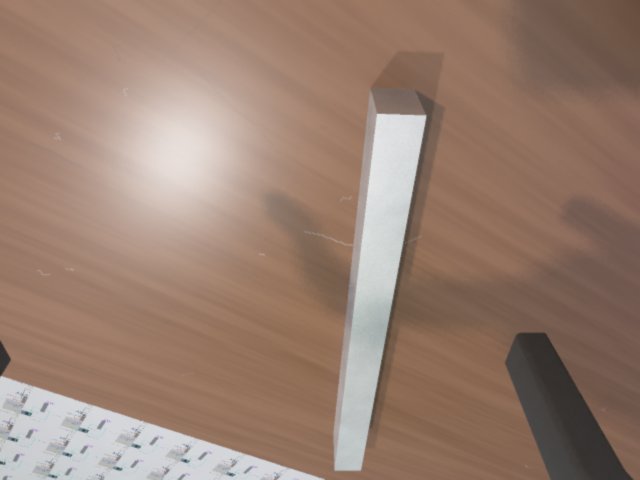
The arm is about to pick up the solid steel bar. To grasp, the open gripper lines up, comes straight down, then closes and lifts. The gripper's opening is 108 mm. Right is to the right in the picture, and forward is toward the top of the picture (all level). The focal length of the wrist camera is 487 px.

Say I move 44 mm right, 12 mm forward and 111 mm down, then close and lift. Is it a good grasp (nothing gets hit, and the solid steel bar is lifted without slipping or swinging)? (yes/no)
no

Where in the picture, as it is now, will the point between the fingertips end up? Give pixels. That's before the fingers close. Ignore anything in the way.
[399, 95]

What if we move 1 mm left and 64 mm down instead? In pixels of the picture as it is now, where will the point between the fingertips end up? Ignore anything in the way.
[275, 189]
